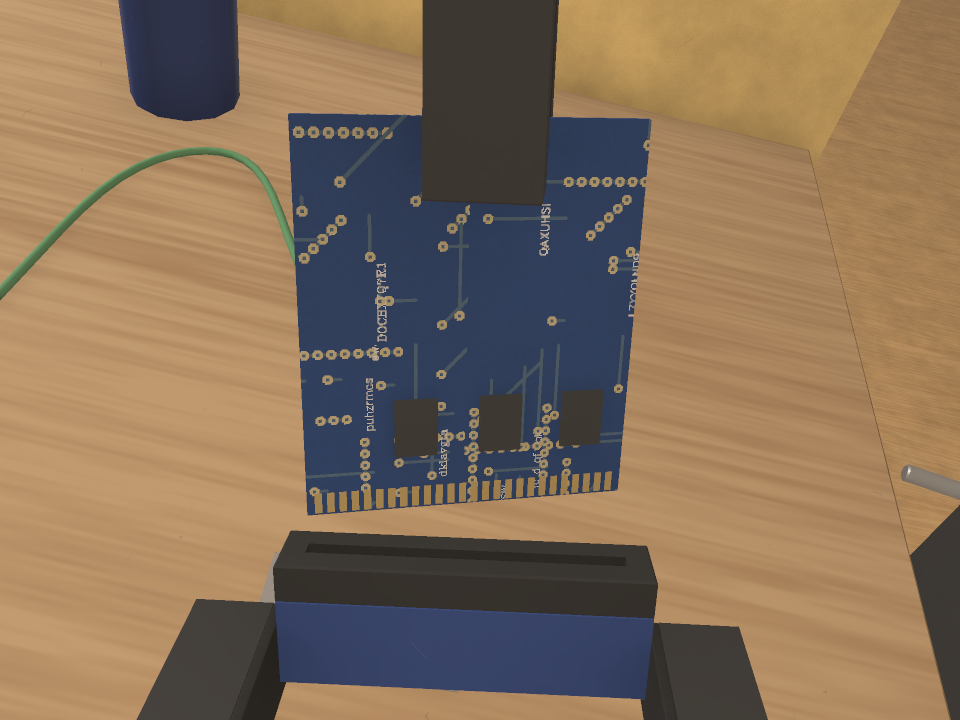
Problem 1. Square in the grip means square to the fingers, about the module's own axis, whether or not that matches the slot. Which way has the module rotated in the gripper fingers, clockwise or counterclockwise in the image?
Counterclockwise
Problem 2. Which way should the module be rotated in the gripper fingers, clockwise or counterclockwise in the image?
Clockwise
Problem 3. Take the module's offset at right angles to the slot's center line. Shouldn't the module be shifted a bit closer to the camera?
Yes
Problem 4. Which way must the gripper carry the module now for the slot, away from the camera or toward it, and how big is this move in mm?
Toward the camera, 3 mm.
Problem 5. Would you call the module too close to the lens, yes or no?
No
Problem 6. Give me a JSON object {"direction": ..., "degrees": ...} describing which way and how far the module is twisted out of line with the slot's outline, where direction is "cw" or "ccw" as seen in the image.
{"direction": "ccw", "degrees": 14}
